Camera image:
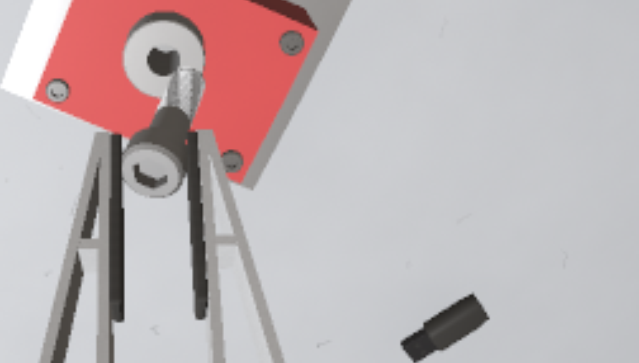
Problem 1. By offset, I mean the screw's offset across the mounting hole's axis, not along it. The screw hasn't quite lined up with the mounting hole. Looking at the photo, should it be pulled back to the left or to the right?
It should be pulled back to the left.

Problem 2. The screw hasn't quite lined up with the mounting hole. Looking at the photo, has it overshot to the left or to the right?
It has overshot to the right.

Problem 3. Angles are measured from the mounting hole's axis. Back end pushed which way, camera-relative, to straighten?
Toward the camera.

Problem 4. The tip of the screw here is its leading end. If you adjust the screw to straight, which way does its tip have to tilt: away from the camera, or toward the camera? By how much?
Away from the camera, 10 degrees

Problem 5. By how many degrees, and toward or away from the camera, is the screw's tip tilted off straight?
10 degrees, toward the camera.

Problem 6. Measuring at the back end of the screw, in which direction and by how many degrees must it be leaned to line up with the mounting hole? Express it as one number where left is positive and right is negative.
-11°

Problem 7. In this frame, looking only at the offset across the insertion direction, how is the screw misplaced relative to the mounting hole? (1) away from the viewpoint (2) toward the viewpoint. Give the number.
2
